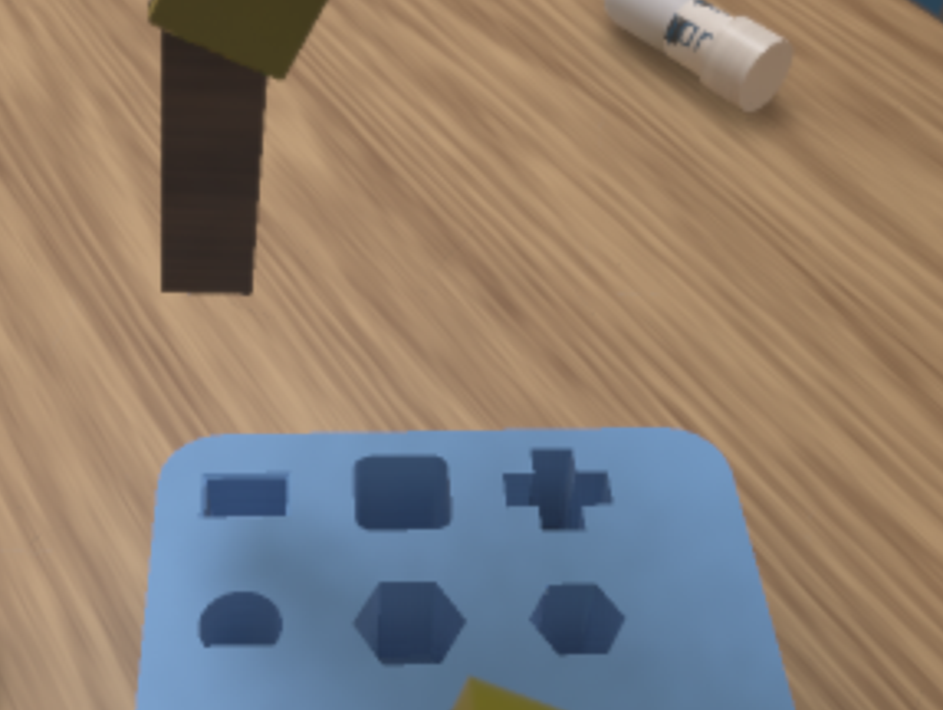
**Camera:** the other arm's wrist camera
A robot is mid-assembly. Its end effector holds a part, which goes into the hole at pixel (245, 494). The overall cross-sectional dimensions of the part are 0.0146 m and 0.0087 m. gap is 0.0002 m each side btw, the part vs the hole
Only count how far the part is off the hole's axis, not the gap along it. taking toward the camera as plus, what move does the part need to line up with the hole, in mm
+11.3 mm
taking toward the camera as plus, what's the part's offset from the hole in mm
-11.3 mm
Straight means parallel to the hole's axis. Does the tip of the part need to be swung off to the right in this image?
Yes.
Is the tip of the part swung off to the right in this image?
No.
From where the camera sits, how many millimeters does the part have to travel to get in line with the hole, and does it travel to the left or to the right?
2.6 mm, to the right
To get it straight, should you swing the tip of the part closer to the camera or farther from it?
closer
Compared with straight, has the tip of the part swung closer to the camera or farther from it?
farther
